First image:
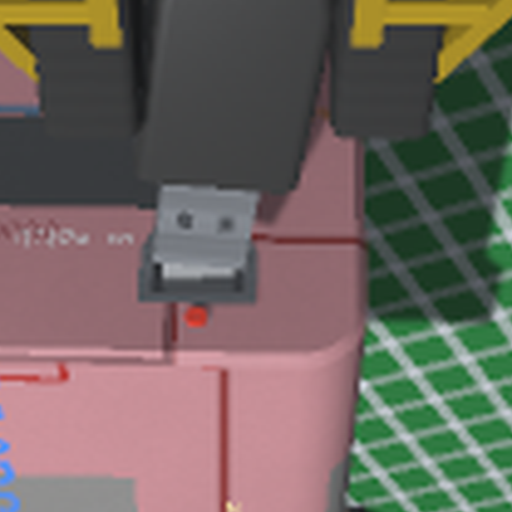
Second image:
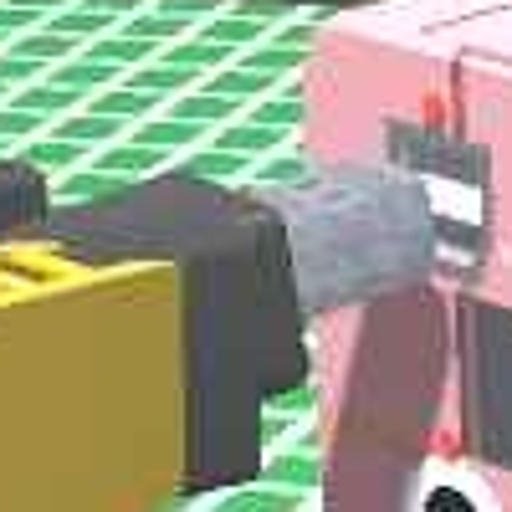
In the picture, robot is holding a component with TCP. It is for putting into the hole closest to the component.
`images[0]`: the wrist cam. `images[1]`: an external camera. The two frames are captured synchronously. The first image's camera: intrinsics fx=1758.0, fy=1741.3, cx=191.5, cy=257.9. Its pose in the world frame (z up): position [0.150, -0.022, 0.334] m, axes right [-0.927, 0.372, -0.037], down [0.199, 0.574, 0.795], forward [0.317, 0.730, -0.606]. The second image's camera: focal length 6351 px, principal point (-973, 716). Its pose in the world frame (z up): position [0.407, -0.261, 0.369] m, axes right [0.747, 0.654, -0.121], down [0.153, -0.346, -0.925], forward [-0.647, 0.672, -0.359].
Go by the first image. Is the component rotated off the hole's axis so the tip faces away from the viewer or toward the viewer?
Toward

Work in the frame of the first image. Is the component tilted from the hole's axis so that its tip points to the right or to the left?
Left

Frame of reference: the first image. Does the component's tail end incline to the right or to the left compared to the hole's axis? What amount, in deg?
8 degrees right

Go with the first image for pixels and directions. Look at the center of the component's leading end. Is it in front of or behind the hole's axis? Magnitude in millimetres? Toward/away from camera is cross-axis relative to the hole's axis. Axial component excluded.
0.0 mm

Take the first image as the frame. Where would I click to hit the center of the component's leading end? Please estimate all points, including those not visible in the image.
(198, 238)

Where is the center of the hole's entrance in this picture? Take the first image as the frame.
(198, 259)

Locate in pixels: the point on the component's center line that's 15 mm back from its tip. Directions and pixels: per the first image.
(219, 113)

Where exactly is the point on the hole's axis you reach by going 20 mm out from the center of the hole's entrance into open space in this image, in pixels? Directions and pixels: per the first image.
(195, 111)

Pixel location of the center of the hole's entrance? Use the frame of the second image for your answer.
(440, 203)

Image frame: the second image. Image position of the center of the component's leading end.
(403, 214)

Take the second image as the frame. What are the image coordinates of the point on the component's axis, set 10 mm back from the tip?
(272, 263)

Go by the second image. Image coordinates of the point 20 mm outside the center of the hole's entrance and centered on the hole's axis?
(197, 276)

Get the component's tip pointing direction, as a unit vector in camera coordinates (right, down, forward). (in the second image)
[0.91, -0.34, 0.24]

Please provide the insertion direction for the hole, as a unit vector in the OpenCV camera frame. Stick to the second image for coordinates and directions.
[0.88, -0.27, 0.40]

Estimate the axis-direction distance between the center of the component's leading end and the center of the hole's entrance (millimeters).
3.1

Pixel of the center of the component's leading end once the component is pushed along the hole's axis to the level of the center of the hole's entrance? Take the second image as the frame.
(440, 203)

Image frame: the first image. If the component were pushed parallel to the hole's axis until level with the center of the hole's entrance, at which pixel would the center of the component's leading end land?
(198, 259)

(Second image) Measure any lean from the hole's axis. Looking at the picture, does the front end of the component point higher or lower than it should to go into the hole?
higher
